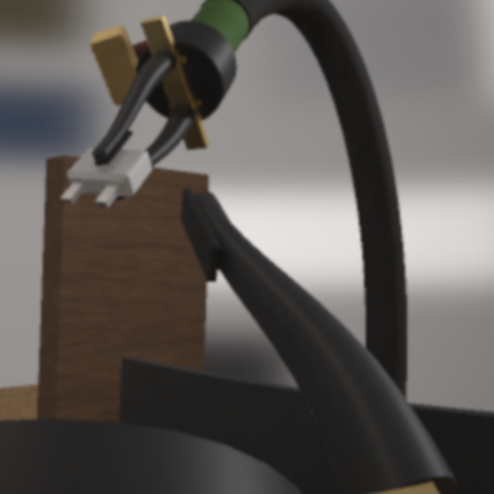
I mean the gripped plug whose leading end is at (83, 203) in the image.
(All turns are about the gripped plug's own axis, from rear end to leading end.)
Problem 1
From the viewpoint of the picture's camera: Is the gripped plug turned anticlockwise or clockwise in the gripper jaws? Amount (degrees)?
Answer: 7° clockwise
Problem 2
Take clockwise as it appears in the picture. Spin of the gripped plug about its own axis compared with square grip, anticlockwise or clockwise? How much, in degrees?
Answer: 7° clockwise
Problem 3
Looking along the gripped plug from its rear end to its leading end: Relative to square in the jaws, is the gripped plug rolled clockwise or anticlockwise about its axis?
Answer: Anticlockwise
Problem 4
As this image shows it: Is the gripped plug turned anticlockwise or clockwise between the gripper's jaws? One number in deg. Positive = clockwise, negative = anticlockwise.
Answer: 7
